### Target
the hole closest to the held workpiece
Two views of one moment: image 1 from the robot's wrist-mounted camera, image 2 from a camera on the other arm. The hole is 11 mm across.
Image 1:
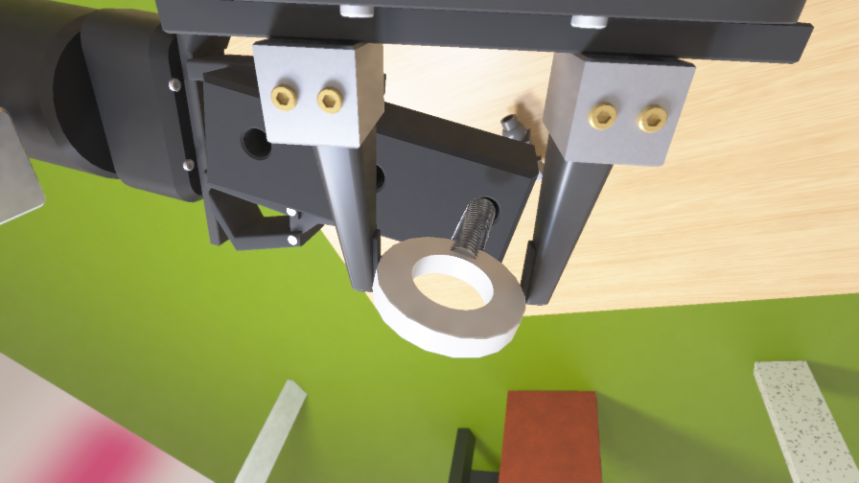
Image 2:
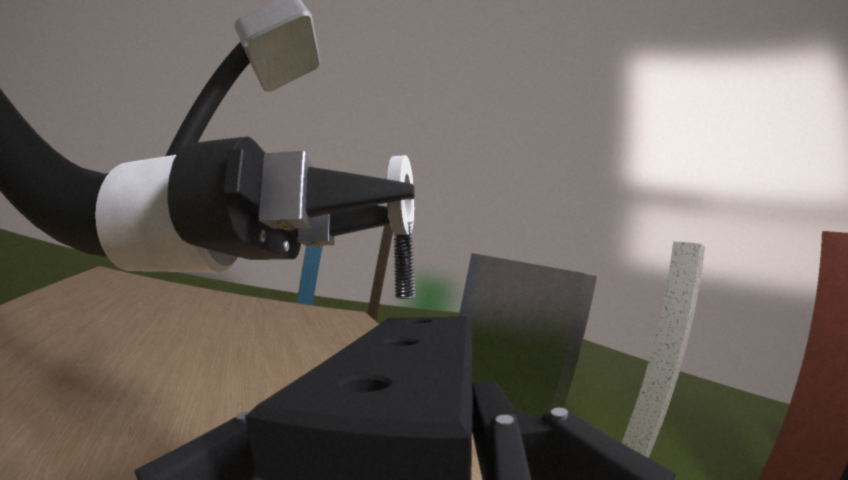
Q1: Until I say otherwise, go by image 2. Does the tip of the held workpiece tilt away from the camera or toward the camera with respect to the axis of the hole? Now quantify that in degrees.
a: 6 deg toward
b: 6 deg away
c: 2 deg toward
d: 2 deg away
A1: b

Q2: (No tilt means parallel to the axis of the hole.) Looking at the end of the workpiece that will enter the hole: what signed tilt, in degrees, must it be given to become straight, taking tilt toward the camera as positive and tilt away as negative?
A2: 6°

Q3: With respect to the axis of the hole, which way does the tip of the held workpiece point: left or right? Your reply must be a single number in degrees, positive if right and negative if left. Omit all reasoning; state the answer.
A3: 0

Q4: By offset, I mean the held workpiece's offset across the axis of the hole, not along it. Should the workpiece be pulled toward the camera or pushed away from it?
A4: pushed
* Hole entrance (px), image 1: (484, 211)
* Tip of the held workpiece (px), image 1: (481, 210)
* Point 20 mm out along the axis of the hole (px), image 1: (481, 238)
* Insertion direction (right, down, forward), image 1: [0.16, -0.50, 0.85]
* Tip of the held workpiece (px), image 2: (405, 296)
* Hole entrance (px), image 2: (419, 320)
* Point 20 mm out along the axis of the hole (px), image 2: (417, 278)
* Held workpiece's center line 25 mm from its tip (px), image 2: (403, 243)
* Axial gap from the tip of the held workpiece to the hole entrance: 11.8 mm
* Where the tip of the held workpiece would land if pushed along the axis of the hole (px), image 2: (406, 321)
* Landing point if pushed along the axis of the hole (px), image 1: (483, 196)

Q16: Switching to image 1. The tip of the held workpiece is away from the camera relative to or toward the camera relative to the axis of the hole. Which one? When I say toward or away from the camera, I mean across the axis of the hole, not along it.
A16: Toward
